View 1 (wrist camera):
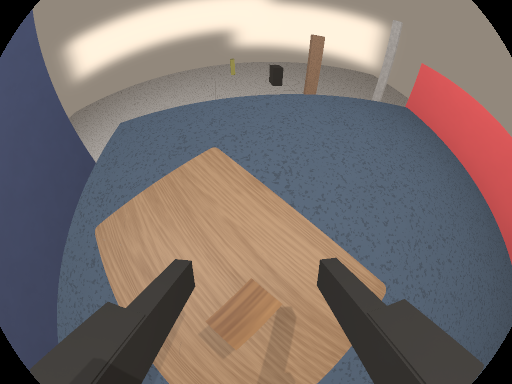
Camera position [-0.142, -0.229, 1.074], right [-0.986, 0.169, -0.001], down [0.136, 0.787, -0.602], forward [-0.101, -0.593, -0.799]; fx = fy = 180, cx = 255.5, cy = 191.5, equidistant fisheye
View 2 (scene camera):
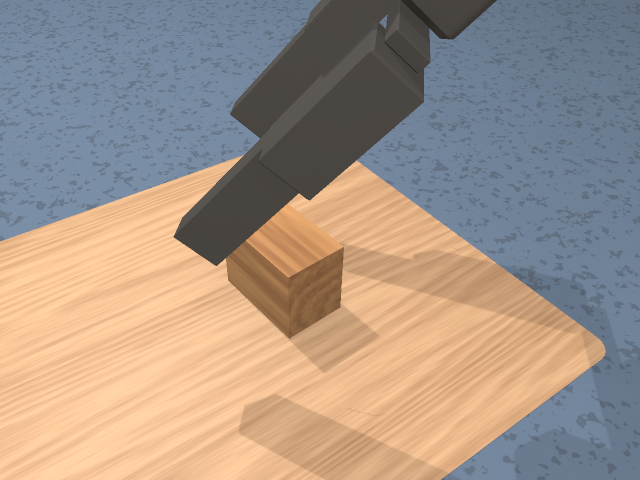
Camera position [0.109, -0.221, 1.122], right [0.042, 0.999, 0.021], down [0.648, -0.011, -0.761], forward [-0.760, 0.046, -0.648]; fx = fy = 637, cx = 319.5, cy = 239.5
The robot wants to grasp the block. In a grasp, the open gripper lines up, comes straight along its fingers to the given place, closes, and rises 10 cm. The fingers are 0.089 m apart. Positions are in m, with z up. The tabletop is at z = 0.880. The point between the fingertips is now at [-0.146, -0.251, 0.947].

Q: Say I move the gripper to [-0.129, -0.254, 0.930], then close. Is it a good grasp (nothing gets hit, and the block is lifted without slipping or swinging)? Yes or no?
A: No

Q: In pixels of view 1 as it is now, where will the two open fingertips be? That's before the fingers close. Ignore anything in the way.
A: [181, 275] and [291, 278]

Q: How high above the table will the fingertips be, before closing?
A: 0.050 m

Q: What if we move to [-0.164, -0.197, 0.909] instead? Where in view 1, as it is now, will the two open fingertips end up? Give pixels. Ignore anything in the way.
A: [234, 337] and [336, 328]

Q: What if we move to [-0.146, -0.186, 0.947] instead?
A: [204, 361] and [338, 353]
